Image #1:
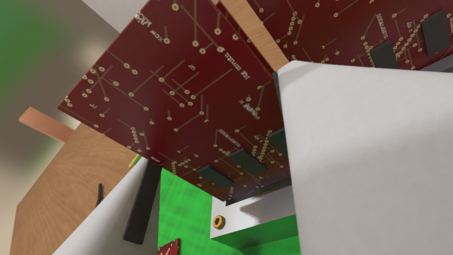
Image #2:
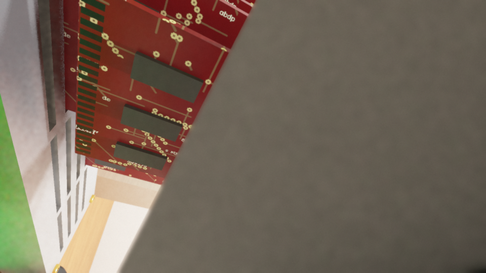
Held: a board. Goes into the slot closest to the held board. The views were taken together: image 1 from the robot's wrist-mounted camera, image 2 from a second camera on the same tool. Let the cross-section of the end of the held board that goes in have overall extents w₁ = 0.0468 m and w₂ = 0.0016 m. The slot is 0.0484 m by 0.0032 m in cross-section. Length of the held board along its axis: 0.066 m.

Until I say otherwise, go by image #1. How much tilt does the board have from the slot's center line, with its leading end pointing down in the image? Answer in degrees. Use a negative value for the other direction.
0
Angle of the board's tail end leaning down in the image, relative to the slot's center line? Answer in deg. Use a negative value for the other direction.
0
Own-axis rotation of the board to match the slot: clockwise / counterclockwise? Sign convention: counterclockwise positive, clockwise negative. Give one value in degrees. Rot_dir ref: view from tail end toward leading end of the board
0
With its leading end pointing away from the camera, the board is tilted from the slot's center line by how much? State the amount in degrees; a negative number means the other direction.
0
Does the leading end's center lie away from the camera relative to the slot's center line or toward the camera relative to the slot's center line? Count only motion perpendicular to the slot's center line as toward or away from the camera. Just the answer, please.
toward
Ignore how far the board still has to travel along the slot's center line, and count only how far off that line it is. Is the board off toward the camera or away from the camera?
toward the camera
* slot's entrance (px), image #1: (271, 186)
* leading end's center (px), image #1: (271, 181)
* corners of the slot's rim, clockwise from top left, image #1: (225, 199), (329, 160), (331, 167), (225, 206)
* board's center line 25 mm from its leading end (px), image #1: (228, 148)
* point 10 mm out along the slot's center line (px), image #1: (257, 175)
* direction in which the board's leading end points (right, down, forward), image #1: [0.64, 0.54, 0.54]
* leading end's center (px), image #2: (77, 88)
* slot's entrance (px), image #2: (47, 52)
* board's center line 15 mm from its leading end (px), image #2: (147, 113)
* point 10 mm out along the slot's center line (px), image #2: (100, 73)
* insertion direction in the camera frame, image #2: [-0.89, -0.33, -0.32]
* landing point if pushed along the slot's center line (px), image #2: (40, 75)
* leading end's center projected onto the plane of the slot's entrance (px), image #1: (281, 189)
